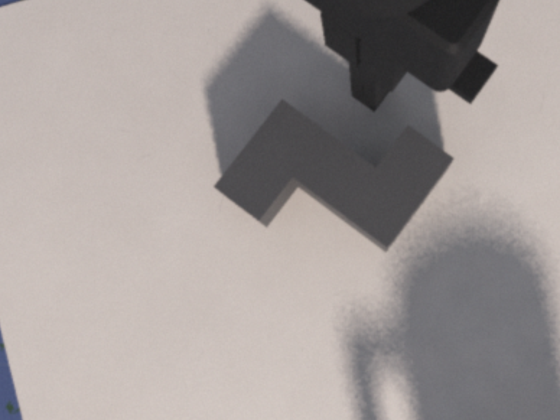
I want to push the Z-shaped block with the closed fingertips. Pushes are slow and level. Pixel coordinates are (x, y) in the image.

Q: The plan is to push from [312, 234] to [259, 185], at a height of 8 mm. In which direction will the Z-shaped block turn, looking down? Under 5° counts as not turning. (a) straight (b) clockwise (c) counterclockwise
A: b
